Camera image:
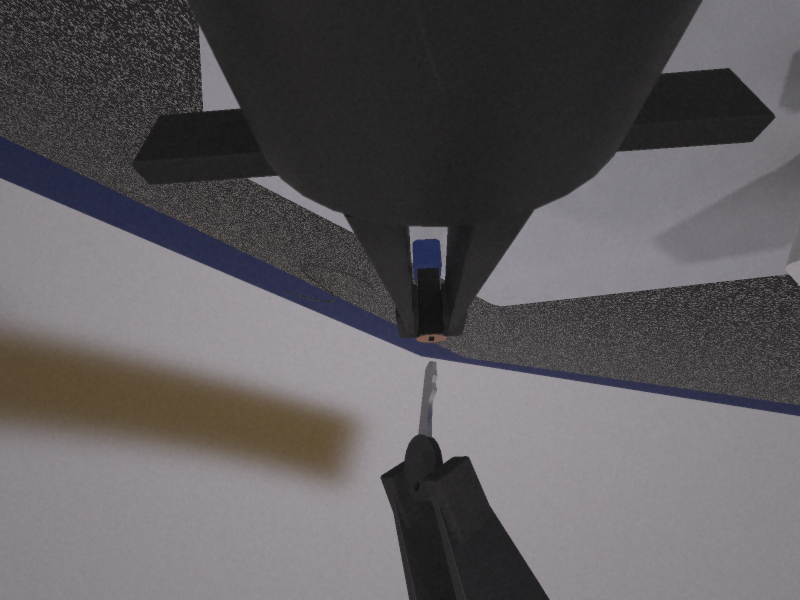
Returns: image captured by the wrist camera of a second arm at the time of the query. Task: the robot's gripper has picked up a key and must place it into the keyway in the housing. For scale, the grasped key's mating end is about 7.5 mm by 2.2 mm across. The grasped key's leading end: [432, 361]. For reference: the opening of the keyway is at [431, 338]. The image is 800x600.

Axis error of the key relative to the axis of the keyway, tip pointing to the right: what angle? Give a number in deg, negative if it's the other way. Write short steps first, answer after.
Tip at [432, 361]
50 mm back along its center line: [419, 490]
If it were straight, that would be at [441, 492]
The difference has a component of 21.4 px to the left
At about 2.61 px/mm, that's 21.4 / 2.61 = 8.2 mm
Its rear end leans asin(8.2 / 50) = 9° that way, so its tip points to the right
Answer: 9
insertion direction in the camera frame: [-0.02, -0.93, 0.37]
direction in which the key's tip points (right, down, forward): [0.14, -0.94, 0.33]
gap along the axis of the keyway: 9.8 mm
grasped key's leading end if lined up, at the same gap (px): [432, 360]
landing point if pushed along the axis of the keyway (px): [431, 339]
